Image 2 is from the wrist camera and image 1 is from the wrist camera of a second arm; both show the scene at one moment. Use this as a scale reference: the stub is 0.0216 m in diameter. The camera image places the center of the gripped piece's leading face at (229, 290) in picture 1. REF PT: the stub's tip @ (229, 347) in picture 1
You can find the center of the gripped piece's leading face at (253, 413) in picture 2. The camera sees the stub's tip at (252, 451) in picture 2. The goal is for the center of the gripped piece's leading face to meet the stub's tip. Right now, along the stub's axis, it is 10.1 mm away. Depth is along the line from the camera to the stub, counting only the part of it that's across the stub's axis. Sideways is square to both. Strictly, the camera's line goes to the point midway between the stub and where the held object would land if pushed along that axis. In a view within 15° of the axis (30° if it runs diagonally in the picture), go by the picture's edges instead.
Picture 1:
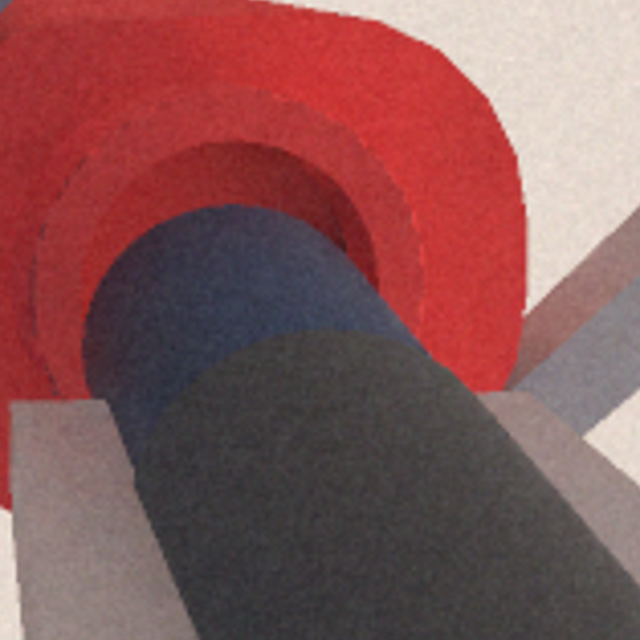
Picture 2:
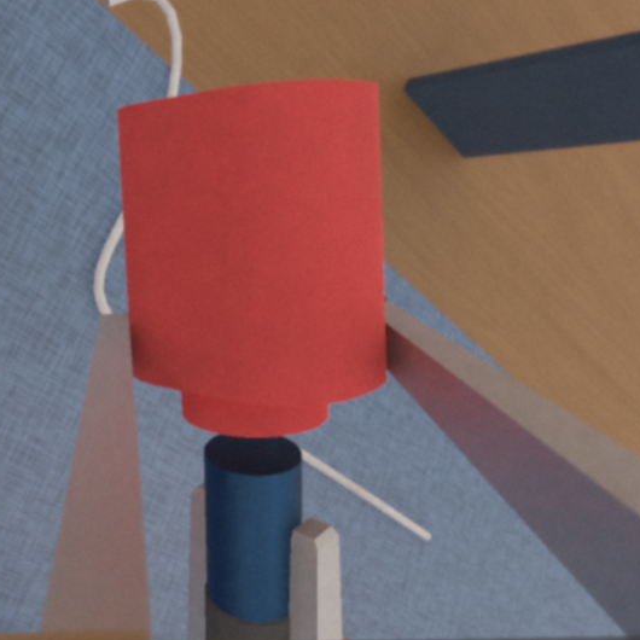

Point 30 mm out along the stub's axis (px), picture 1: (175, 251)
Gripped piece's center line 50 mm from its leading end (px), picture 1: (97, 205)
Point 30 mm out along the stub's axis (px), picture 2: (251, 323)
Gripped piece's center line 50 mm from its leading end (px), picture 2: (243, 183)
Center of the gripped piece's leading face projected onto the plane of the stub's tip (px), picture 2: (253, 456)
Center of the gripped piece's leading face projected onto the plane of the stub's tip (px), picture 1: (251, 325)
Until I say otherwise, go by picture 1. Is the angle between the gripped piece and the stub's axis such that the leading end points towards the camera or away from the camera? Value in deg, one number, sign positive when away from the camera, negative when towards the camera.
-1
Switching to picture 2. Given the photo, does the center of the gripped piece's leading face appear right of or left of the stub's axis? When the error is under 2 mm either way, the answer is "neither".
neither
